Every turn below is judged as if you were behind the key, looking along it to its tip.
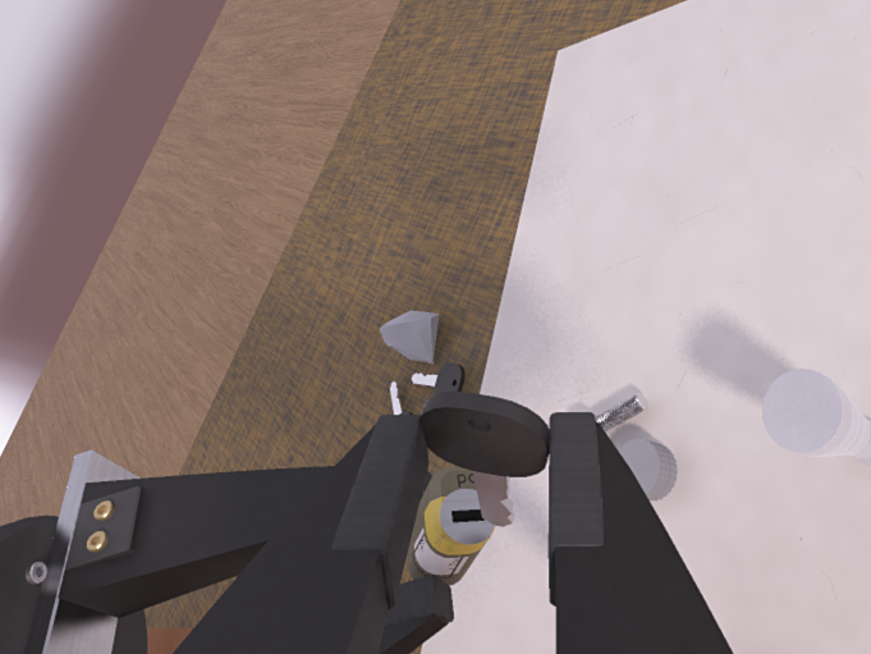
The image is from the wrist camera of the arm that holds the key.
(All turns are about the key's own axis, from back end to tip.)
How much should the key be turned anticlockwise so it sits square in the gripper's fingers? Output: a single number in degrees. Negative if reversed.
12
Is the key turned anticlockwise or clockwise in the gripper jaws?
Clockwise
